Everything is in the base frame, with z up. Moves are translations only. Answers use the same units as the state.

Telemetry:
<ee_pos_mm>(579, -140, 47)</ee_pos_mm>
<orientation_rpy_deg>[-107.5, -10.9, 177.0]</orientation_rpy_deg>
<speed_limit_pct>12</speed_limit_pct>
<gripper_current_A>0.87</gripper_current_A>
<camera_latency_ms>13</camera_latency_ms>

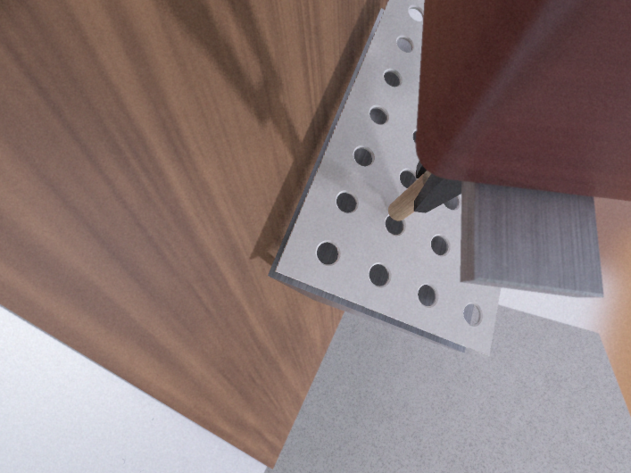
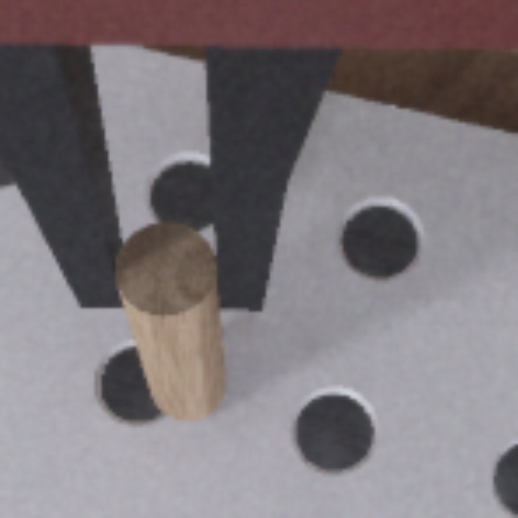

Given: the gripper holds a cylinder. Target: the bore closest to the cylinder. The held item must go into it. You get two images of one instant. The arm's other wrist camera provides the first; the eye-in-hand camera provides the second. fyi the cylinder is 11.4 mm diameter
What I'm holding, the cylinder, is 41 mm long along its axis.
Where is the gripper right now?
(579, -140, 47)
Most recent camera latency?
13 ms
